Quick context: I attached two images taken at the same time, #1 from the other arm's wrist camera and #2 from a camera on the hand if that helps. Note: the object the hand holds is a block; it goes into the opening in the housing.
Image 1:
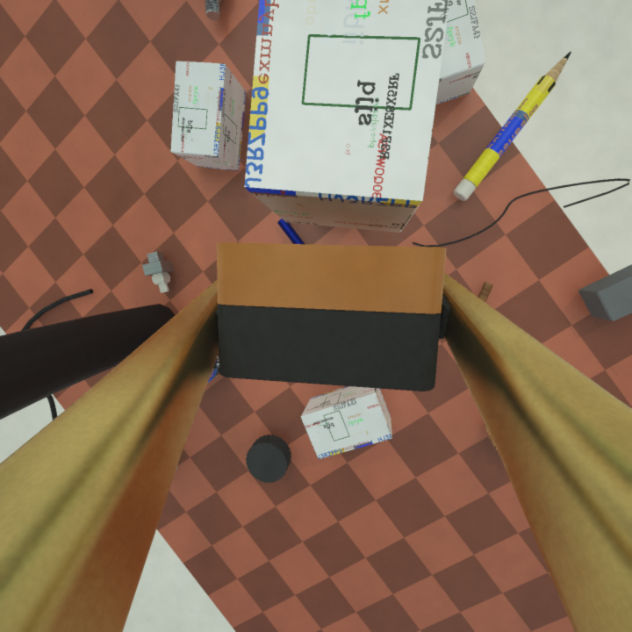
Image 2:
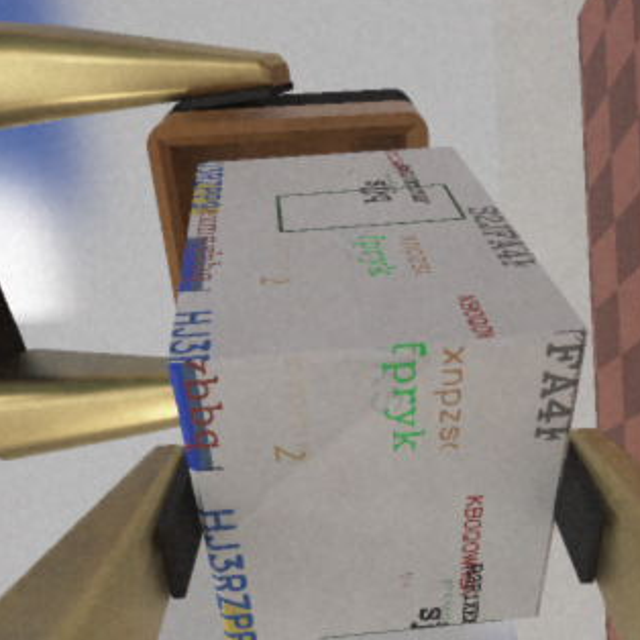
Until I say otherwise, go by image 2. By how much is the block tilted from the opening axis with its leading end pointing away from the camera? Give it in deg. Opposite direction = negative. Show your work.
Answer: If it were straight, the block would be seen about 18° from end-on
It's seen about 23° from end-on
Its rear end leans 23 - 18 = 5° away from the camera, so its leading end points toward the camera
Final answer: -5
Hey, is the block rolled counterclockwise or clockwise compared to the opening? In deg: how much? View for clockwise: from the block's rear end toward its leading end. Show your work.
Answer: Across its leading end, its midline runs from (222, 284) to (442, 268)
Matched to the opening, that would run from (222, 284) to (442, 268)
So it's rolled about 0°
Final answer: 0°
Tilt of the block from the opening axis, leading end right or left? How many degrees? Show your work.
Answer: Leading end at (333, 276)
50 mm back along its center line: (358, 395)
If it were straight, that would be at (340, 376)
The difference has a component of 18.5 px right
At about 6.02 px/mm, that's 18.5 / 6.02 = 3.1 mm
Its rear end leans asin(3.1 / 50) = 4° that way, so its leading end points left
Final answer: Left, 4°
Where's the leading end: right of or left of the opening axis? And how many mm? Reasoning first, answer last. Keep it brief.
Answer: Leading end at (333, 276), opening at (298, 262)
Gap along the axis ≈ 12.2 mm
Pushed straight in, it lands at (331, 258)
Its miss has a component of 33.9 px right
Scale that way ≈ 4.37 px/mm
Offset = 33.9 / 4.37 = 7.8 mm
Final answer: Right, 7.8 mm
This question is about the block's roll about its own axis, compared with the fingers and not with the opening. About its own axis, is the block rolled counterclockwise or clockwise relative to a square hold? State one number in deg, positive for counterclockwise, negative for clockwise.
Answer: 0
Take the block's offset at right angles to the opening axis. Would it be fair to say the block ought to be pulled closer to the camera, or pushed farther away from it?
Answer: pushed
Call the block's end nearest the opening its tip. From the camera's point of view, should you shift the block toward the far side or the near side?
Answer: The far side
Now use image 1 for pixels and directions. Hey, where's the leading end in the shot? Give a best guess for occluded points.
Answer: (337, 215)
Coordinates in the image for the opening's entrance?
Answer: (335, 250)
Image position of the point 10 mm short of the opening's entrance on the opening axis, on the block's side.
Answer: (336, 219)
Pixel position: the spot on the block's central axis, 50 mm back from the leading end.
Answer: (354, 62)
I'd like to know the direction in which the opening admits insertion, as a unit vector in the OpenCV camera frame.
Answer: [-0.03, 0.99, 0.15]
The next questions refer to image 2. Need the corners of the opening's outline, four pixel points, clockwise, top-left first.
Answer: (168, 148), (407, 135), (407, 359), (204, 370)
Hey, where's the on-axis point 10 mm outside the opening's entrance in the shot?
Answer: (297, 277)
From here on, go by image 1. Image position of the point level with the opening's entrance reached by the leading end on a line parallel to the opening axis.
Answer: (336, 251)
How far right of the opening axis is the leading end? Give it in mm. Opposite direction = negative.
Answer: 0.2
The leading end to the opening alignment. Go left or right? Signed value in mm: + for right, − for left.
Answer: -0.2
